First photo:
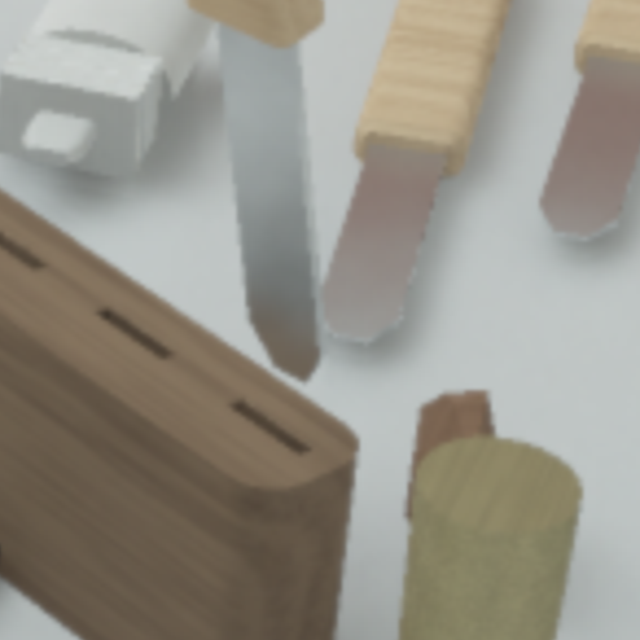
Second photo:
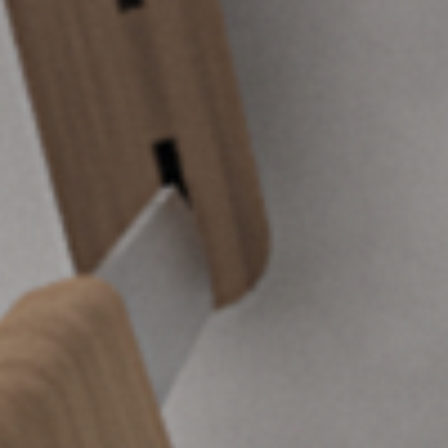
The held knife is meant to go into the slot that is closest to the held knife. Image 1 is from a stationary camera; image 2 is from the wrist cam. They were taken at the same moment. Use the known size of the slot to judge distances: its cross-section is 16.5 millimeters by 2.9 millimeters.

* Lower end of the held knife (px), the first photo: [291, 374]
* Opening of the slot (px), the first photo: [270, 425]
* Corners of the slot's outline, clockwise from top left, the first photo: [229, 404], [243, 398], [312, 447], [299, 453]
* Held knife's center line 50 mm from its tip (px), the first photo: [266, 121]
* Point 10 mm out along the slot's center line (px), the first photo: [276, 374]
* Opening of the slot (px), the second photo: [178, 204]
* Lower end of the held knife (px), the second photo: [196, 236]
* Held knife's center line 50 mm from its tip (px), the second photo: [129, 339]
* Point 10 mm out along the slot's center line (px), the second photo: [182, 219]
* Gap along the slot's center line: 10.9 mm
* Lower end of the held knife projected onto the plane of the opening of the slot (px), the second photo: [191, 218]
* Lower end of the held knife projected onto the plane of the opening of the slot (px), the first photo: [285, 430]
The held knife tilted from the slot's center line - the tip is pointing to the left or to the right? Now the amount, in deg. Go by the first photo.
Right, 9°
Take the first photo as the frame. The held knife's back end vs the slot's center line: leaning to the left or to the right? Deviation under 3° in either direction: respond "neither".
Left
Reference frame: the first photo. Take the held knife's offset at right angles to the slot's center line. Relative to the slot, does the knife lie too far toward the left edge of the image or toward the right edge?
It lies too far toward the right edge.
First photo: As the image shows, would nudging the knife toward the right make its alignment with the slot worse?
Yes
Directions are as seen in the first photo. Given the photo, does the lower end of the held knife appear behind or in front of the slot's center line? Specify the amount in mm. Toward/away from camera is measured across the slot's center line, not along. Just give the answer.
In front, 0.8 mm
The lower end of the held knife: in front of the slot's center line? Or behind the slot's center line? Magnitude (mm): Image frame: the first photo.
In front, 0.8 mm
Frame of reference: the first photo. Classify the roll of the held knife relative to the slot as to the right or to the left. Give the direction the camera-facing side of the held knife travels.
Right
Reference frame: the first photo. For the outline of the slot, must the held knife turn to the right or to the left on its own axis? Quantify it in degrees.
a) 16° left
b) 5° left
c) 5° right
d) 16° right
b
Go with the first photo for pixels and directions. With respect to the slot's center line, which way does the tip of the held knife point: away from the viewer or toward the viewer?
Away
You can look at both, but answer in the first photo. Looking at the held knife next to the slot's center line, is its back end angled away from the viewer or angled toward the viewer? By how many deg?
Toward, 6°
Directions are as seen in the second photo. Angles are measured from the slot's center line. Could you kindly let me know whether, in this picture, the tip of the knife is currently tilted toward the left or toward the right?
The tip is tilted toward the right.
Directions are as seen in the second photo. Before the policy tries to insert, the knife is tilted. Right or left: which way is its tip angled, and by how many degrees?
Right, 11 degrees
